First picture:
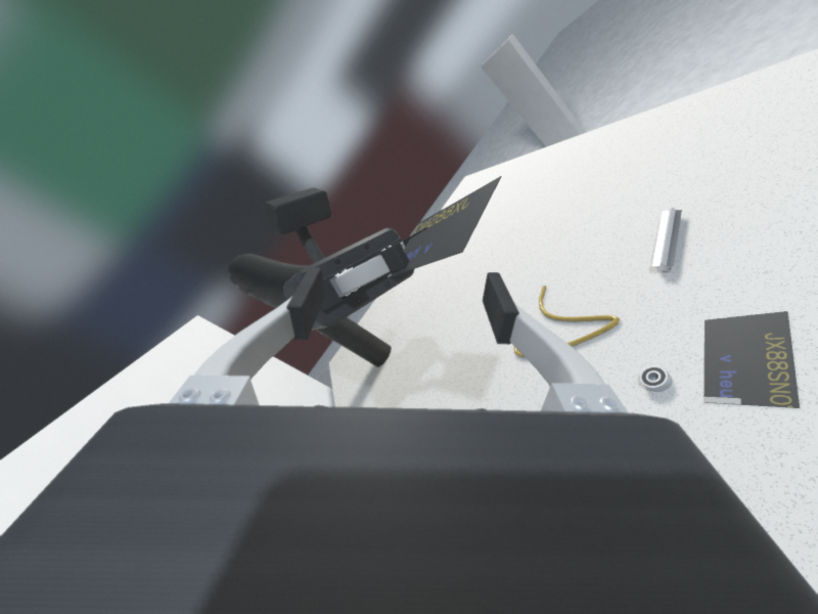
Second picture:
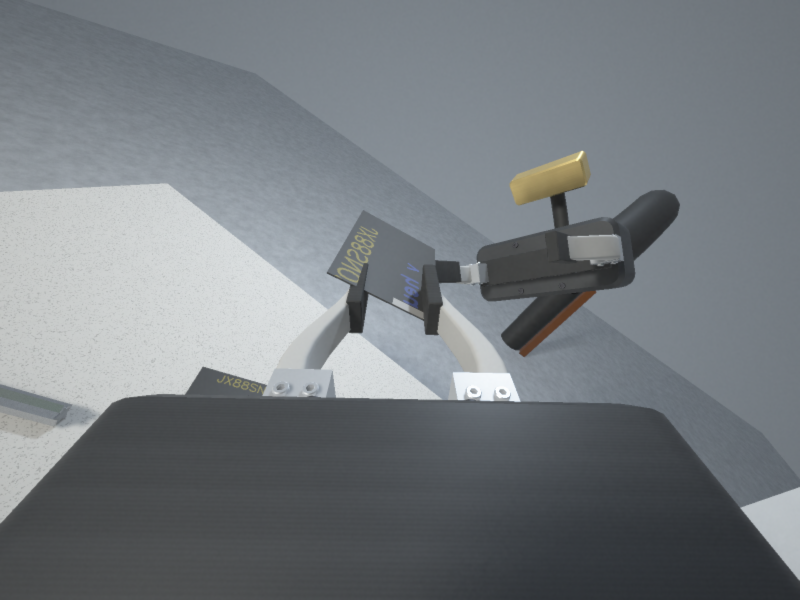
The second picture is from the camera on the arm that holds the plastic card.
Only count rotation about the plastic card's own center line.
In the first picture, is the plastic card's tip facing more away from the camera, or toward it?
toward

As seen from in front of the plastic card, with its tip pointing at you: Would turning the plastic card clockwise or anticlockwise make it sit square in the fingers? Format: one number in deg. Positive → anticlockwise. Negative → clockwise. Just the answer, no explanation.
-27

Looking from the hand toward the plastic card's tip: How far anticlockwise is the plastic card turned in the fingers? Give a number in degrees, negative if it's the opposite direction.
-27
